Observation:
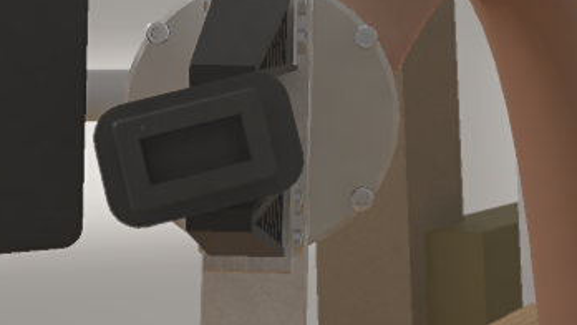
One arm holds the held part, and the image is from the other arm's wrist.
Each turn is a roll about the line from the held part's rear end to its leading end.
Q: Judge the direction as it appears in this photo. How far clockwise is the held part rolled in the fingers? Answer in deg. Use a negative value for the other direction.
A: -15
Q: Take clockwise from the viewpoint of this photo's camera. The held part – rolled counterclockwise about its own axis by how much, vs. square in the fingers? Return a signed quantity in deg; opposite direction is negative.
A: 15
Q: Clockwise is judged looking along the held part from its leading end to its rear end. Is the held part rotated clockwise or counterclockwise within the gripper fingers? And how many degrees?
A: 15° counterclockwise
